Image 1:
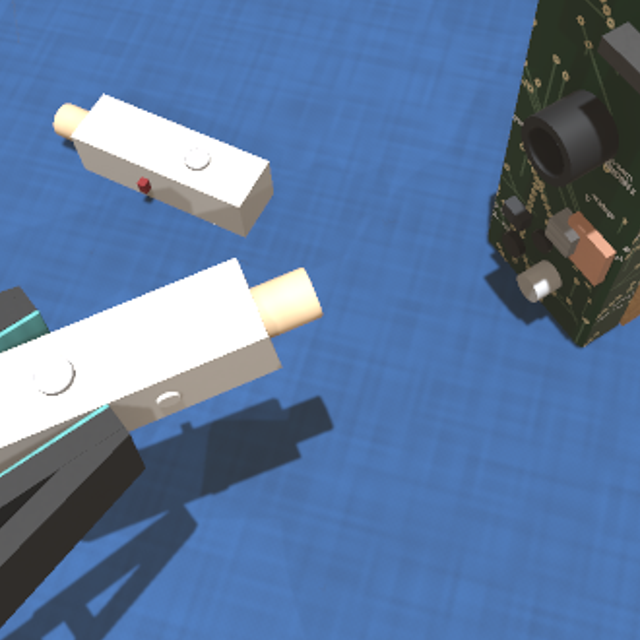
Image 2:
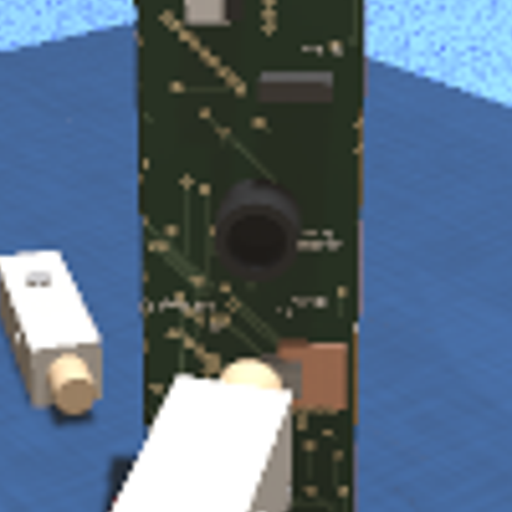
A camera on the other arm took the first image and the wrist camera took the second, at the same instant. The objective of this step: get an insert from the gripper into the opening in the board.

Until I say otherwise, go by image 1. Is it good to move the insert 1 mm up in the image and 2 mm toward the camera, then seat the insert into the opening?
No. That move goes the wrong way. Tilt the insert's back end 7° down in the image and 10° toward the camera, pivoting on its tip. Move the insert 1 mm up in the image and 2 mm away from the camera. Then push it straight in.
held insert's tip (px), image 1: [313, 291]
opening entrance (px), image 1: [545, 152]
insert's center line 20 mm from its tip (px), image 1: [175, 348]
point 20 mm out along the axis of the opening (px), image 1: [434, 215]
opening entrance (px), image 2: [256, 242]
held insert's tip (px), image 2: [252, 387]
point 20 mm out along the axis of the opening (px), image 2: [249, 309]
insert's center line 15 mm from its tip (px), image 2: [218, 468]
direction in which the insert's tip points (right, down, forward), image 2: [0.29, -0.41, 0.87]
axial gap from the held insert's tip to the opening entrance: 41 mm
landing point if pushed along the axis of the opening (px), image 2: [267, 236]
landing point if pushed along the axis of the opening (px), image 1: [552, 154]
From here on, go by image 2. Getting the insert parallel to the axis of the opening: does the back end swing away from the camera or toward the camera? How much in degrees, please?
7° toward
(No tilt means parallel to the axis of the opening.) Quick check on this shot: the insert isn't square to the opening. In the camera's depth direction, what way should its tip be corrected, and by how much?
Away from the camera, 7°
